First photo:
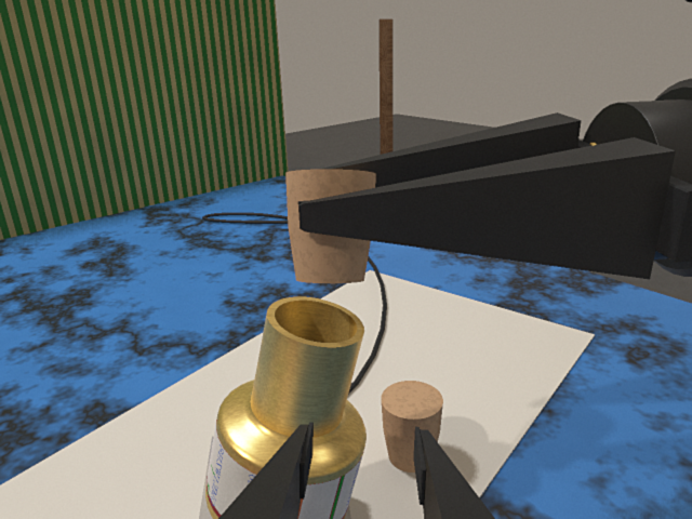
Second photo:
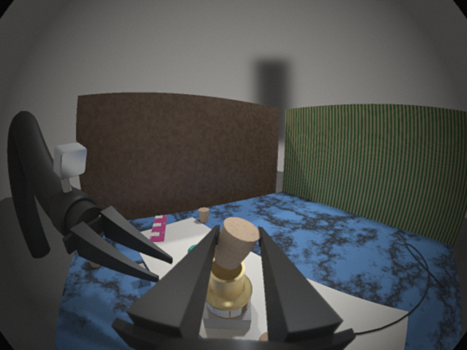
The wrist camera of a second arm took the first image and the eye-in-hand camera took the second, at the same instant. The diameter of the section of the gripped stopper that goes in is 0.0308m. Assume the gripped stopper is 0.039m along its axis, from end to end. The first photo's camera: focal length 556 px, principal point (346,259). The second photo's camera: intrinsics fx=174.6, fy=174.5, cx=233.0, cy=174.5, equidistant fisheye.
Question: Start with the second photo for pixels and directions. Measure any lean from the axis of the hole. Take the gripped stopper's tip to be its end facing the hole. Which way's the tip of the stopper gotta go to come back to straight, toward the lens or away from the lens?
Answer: Away

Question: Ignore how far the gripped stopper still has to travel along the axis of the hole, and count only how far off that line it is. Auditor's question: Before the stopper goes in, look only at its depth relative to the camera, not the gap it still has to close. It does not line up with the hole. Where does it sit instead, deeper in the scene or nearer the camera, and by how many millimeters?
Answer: Nearer the camera, 2.0 mm

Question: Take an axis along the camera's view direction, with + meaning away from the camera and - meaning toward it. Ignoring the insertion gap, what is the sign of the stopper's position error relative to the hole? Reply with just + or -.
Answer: -

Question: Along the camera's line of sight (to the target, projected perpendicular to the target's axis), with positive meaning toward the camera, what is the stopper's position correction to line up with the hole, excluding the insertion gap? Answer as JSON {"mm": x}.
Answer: {"mm": -2.0}

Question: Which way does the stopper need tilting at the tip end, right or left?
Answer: Right

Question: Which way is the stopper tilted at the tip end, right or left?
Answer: Left

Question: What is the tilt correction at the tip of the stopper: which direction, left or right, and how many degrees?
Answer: Right, 20°
